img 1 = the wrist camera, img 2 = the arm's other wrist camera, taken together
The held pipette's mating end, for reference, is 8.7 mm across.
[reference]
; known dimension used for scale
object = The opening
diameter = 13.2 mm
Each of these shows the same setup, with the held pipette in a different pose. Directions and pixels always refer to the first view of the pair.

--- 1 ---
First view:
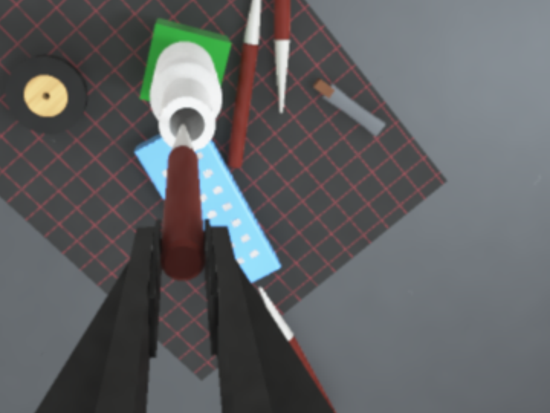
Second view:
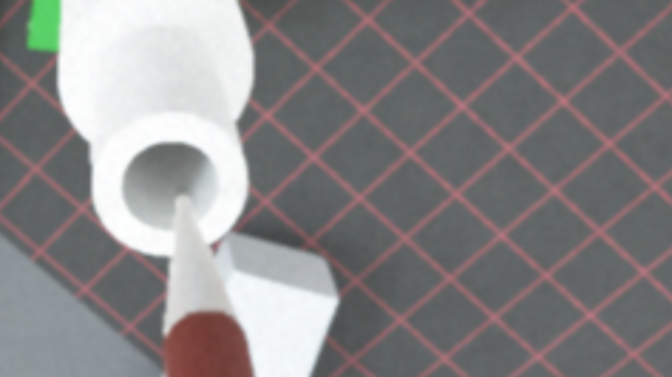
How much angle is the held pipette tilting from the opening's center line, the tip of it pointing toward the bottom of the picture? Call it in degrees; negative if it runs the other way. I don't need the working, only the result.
0

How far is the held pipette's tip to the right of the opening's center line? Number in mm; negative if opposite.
-1.4

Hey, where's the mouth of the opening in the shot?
(187, 124)

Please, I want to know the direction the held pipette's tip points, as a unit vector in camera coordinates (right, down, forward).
[-0.12, -0.33, 0.94]

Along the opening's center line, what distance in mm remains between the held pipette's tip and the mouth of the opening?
4.9 mm

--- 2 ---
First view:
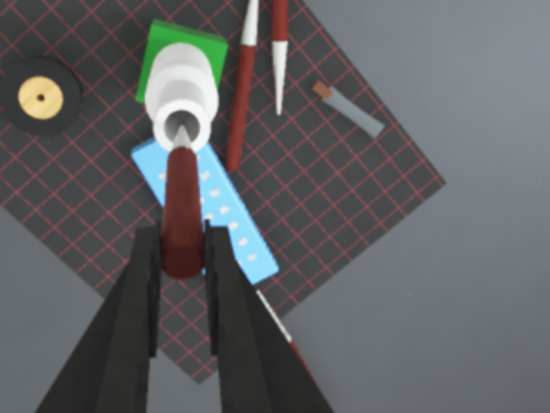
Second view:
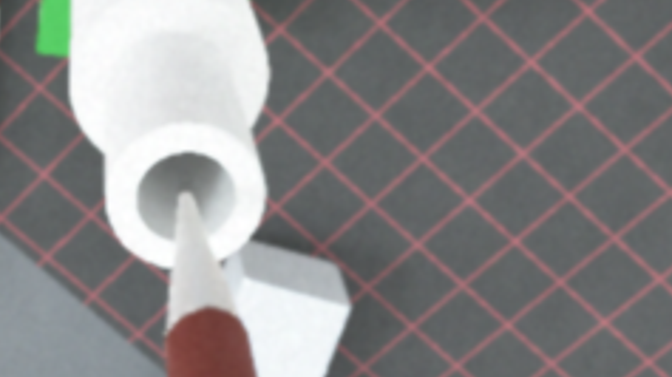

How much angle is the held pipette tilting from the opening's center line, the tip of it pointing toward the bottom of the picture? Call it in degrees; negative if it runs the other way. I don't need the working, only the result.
0

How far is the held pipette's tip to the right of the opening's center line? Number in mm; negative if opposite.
0.0

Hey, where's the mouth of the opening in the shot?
(182, 127)

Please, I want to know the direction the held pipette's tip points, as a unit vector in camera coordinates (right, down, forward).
[-0.13, -0.33, 0.94]

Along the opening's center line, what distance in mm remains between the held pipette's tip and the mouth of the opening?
0.2 mm

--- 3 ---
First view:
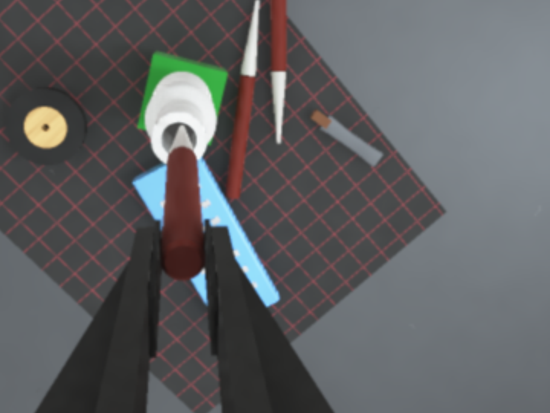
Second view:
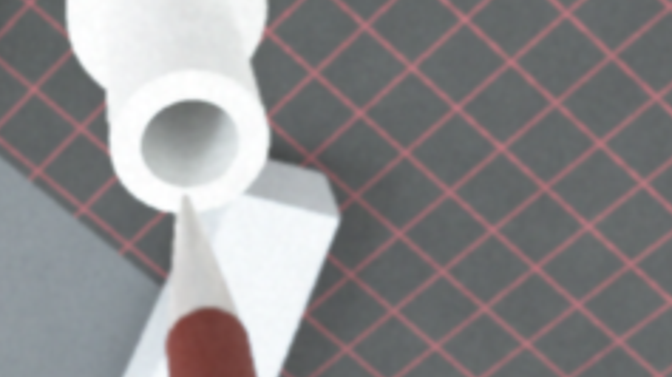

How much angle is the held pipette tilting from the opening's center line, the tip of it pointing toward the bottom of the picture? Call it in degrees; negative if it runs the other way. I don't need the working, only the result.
-5

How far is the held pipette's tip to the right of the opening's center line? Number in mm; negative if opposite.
1.3

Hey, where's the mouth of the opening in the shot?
(179, 139)

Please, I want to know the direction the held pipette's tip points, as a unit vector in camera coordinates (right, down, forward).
[-0.13, -0.33, 0.94]

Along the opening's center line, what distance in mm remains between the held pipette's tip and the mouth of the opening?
5.4 mm
